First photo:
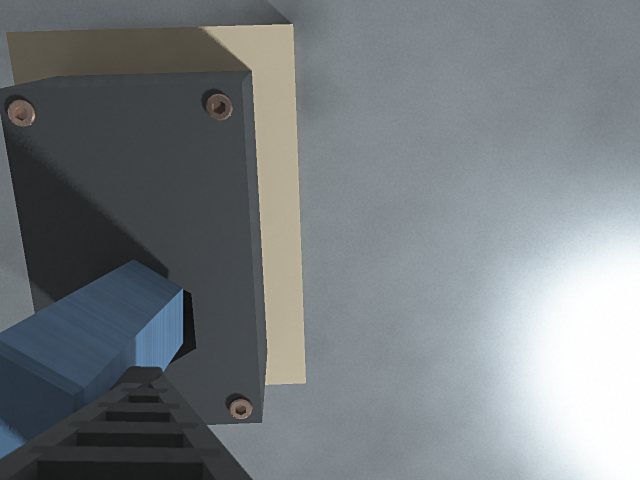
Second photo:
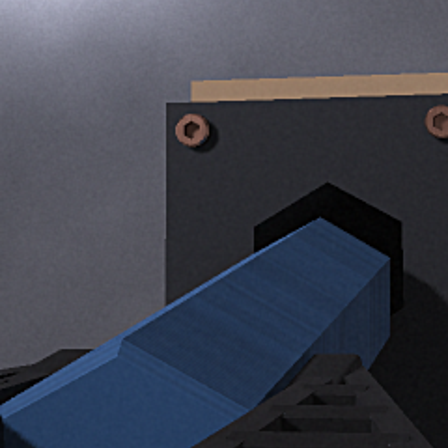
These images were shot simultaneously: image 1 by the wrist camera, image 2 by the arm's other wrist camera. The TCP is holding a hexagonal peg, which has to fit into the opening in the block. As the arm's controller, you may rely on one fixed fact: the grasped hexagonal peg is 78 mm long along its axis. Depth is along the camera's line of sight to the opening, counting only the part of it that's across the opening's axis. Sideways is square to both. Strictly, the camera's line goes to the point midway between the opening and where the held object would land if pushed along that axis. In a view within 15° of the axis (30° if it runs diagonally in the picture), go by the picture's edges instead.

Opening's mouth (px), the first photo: (141, 323)
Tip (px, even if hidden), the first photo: (135, 313)
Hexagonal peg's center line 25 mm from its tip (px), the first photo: (106, 339)
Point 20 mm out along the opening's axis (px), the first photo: (123, 359)
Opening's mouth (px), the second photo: (328, 267)
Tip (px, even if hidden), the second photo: (322, 294)
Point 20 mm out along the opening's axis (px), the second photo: (296, 268)
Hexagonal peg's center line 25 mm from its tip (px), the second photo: (281, 332)
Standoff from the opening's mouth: 4.5 mm
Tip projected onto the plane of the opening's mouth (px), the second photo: (329, 293)
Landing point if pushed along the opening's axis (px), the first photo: (139, 306)
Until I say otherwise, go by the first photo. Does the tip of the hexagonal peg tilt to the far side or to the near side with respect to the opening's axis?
Far side
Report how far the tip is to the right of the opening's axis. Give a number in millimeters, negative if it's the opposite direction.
-2.5
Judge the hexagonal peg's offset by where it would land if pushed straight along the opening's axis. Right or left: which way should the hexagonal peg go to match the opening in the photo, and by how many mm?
Right, 2.5 mm
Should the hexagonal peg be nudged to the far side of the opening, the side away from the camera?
Yes
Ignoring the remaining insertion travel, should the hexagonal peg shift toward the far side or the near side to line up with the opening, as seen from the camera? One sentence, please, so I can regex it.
It should shift toward the far side.
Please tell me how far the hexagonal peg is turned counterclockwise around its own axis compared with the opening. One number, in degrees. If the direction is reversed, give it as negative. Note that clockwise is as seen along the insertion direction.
-3
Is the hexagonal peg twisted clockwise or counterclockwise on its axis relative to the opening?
Clockwise
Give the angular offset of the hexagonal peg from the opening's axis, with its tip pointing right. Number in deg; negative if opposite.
6
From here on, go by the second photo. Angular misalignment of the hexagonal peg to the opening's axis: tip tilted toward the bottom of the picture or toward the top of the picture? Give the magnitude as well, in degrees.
11° up
